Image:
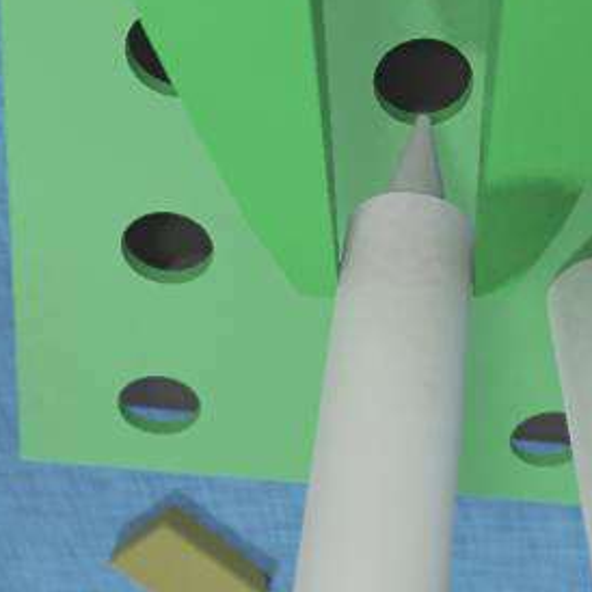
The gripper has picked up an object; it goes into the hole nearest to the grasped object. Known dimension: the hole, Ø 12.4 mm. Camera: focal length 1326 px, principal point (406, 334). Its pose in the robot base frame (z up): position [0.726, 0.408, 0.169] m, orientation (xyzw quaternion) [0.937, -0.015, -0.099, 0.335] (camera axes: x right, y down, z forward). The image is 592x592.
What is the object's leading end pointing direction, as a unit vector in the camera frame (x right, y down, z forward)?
[0.09, -0.84, 0.54]

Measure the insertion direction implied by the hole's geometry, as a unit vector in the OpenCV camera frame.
[-0.03, -0.67, 0.75]

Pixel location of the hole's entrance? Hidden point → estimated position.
(423, 83)

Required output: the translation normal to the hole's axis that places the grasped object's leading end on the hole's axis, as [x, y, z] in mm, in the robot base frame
[0.4, 0.7, 0.0]

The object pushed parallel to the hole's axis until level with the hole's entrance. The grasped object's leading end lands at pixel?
(420, 88)

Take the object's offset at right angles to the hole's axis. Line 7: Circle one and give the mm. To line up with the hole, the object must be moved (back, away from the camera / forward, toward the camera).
Forward, toward the camera, 1 mm

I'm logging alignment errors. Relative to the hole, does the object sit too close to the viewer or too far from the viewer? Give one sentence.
It sits too far from the viewer.

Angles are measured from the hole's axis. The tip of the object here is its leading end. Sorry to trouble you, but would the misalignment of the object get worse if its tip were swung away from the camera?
No

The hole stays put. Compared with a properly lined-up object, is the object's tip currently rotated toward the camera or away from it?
The tip is rotated 15° toward the camera.

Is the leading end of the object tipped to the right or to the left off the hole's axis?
right

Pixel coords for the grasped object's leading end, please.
(423, 120)

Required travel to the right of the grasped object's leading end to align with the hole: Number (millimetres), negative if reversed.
0

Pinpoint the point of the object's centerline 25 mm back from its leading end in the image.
(404, 292)

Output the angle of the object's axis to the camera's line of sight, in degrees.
48

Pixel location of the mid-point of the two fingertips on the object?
(406, 284)

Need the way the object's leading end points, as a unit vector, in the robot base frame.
[-0.05, 0.30, -0.95]
